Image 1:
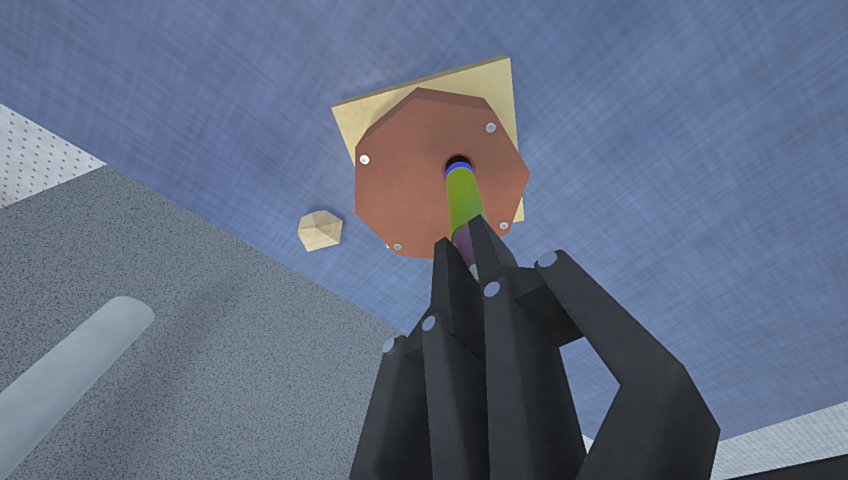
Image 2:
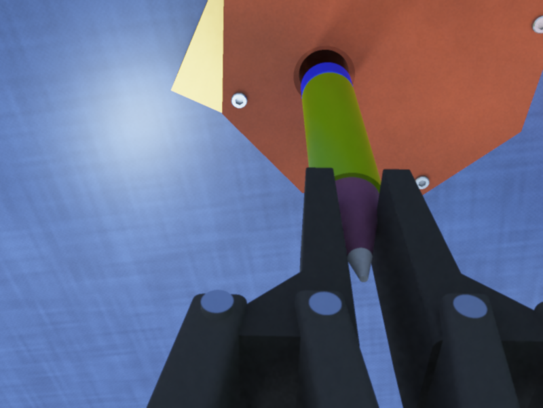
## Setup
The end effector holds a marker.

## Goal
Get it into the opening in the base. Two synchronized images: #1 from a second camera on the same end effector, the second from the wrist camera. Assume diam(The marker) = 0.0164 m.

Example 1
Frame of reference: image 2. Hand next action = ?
It's lined up and straight, so slide it straight in.
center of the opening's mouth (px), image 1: [458, 169]
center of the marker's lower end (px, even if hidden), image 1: [459, 174]
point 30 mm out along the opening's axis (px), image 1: [462, 190]
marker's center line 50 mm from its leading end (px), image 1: [467, 217]
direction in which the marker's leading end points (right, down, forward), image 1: [0.01, -0.57, 0.82]
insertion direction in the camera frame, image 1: [0.01, -0.57, 0.82]
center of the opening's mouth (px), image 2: [324, 76]
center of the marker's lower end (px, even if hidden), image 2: [326, 85]
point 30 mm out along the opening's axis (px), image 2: [331, 115]
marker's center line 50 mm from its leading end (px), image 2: [341, 164]
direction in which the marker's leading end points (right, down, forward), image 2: [0.01, -0.56, 0.83]
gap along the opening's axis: 8 mm
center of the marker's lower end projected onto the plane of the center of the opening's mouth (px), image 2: [324, 76]
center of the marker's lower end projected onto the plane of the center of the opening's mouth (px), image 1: [458, 169]
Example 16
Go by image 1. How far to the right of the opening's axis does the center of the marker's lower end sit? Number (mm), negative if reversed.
0
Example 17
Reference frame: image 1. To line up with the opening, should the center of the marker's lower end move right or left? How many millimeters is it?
0 mm
